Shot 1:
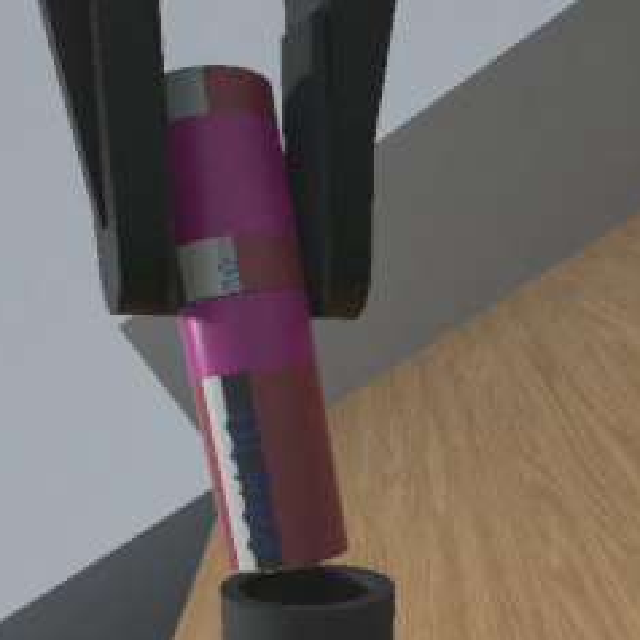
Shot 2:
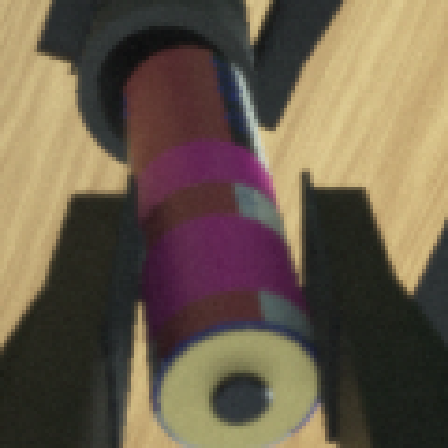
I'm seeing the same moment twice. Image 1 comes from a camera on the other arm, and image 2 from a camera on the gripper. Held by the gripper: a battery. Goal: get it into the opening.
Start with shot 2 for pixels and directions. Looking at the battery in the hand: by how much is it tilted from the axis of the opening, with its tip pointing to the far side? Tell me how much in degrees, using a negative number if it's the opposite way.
-9

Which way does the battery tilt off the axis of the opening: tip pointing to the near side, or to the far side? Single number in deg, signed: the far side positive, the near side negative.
-9

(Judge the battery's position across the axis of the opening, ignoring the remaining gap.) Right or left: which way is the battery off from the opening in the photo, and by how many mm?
Right, 2.2 mm

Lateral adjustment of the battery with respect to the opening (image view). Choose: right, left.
Left

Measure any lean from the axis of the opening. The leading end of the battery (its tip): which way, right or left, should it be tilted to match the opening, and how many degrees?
Right, 7°

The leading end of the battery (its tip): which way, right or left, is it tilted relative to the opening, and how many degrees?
Left, 7°
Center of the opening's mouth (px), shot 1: (308, 585)
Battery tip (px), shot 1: (289, 560)
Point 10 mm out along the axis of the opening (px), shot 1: (306, 502)
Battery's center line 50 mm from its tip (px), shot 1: (203, 91)
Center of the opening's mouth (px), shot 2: (167, 92)
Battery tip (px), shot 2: (185, 101)
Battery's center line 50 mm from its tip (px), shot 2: (239, 393)
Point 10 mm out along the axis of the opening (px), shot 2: (164, 121)
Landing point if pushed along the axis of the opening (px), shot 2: (186, 92)
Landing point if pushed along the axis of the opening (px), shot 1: (290, 587)
